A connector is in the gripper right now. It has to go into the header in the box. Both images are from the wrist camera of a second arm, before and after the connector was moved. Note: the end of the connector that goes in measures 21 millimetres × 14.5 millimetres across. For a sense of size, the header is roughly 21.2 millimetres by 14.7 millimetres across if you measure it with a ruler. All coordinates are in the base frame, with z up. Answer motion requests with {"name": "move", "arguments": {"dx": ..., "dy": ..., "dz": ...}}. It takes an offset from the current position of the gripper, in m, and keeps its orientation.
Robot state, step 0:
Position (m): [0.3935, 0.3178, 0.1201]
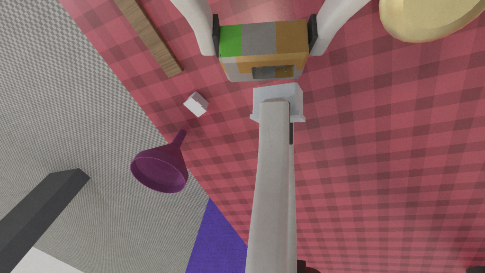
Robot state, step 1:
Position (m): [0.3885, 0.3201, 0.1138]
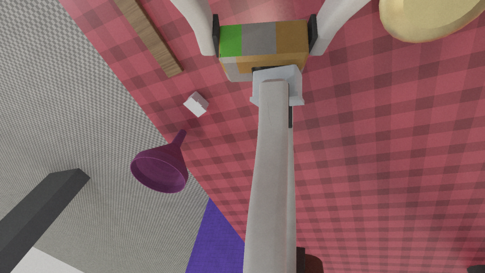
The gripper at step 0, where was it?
[0.3935, 0.3178, 0.1201]
